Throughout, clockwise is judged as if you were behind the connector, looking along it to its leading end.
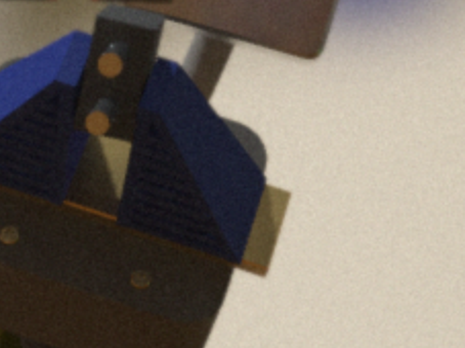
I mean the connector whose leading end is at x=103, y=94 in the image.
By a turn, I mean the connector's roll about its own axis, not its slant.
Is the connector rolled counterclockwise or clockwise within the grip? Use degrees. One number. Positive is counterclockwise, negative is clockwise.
-4
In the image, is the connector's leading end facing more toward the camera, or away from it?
Toward
